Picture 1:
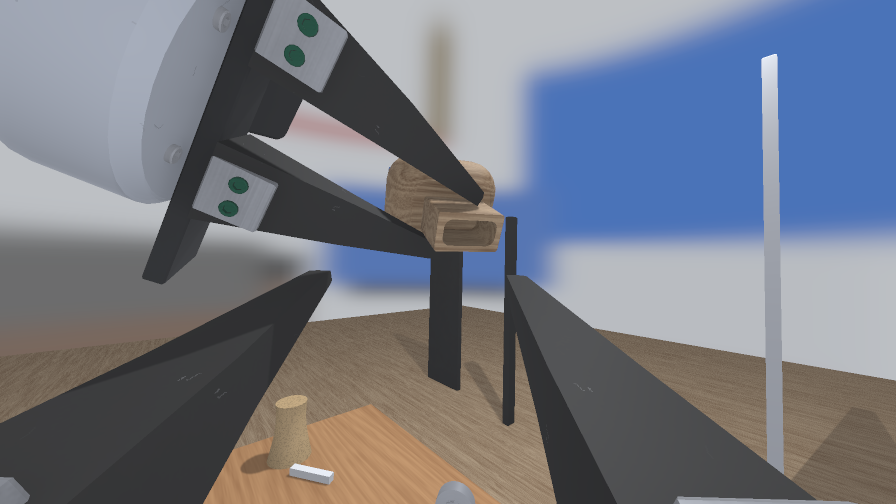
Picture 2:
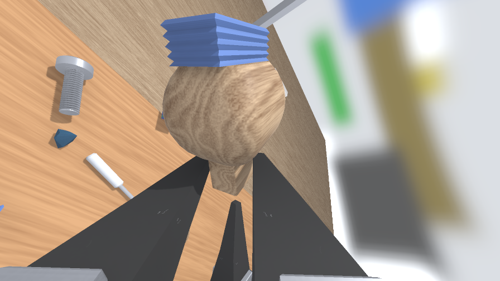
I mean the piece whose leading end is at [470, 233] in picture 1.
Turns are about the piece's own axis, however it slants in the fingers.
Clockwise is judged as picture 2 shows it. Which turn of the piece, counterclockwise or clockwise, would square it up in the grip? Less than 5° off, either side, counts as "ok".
counterclockwise
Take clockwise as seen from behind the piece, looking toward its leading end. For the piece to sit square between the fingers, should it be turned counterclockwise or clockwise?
counterclockwise
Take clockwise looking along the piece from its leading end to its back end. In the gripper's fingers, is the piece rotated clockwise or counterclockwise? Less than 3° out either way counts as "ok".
counterclockwise
